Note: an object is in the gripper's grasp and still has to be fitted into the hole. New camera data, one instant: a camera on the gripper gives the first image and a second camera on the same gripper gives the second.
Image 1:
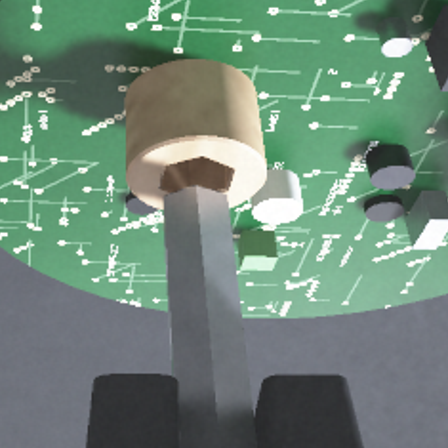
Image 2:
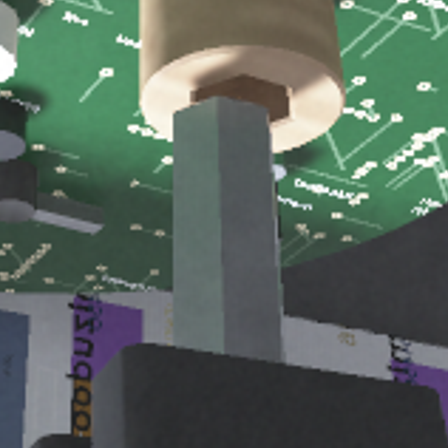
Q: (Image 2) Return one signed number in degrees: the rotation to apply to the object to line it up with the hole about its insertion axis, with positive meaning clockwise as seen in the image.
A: 6

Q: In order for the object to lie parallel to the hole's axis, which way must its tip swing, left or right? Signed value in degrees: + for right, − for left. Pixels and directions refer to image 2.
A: -1

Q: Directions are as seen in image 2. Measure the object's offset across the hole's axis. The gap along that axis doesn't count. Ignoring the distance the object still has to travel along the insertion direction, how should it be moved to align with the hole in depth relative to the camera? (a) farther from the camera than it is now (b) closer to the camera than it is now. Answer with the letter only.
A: a

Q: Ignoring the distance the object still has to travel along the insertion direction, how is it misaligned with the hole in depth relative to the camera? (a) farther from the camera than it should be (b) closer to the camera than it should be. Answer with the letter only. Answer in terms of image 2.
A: b

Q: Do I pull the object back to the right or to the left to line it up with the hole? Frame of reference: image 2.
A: right
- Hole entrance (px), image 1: (196, 179)
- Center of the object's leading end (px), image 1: (194, 200)
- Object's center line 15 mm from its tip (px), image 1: (204, 320)
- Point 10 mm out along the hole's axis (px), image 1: (202, 253)
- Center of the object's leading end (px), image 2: (222, 118)
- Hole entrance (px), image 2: (243, 106)
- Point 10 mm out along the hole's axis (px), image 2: (250, 216)
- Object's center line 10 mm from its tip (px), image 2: (226, 231)
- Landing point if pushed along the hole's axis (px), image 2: (221, 99)
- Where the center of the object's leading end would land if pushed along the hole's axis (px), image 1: (193, 188)
